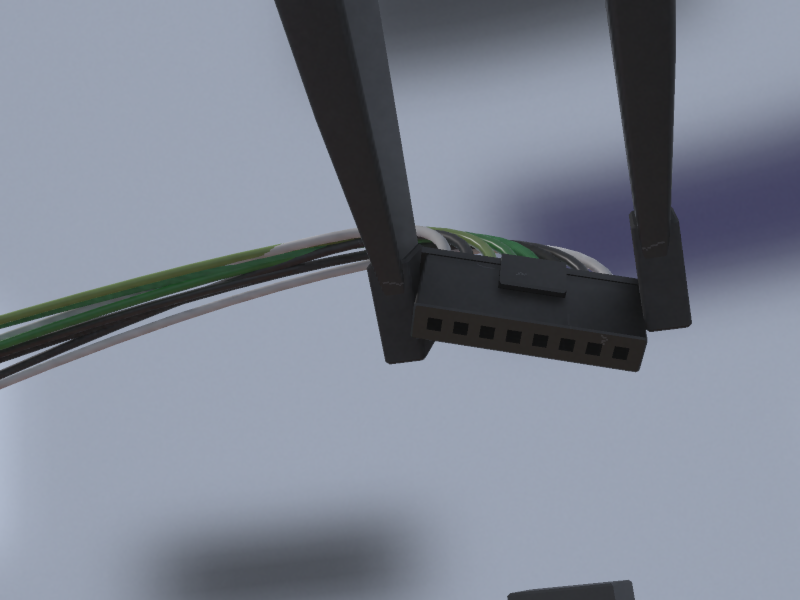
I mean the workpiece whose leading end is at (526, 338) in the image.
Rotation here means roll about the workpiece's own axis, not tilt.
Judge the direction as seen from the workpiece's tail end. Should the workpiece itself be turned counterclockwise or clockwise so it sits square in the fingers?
clockwise

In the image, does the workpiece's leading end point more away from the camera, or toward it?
toward

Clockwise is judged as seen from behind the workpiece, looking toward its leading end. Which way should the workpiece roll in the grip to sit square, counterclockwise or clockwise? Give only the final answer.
clockwise

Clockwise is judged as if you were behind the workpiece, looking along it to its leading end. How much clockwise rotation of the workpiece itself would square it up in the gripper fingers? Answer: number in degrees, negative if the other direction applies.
19.2

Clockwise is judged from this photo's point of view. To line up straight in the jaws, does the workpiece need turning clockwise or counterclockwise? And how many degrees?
counterclockwise, 19.2 degrees
